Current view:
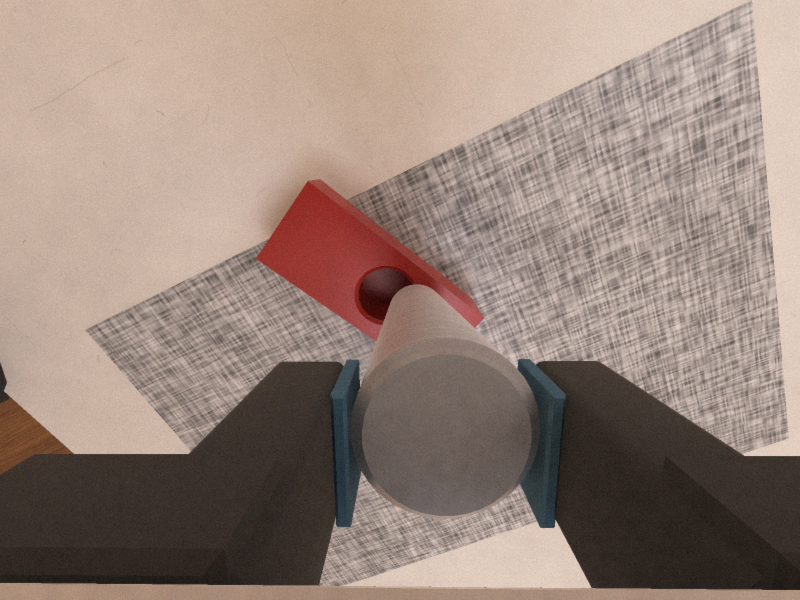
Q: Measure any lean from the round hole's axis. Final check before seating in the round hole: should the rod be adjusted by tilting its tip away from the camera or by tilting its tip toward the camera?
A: It should be adjusted by tilting its tip 14.5° toward the camera.
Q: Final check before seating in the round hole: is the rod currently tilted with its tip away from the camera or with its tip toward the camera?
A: It is tilted with its tip 14.5° away from the camera.
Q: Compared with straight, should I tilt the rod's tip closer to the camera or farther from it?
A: Closer to the camera.
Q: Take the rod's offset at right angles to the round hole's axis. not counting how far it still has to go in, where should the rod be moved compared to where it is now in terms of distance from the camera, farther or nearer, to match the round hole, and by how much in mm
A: nearer, 8 mm
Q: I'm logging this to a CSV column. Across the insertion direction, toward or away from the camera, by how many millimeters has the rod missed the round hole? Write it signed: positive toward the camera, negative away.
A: -8
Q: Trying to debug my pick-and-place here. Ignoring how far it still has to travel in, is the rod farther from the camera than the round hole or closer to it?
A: Farther
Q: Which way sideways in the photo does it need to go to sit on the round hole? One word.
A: left
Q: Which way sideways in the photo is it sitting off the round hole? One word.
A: right
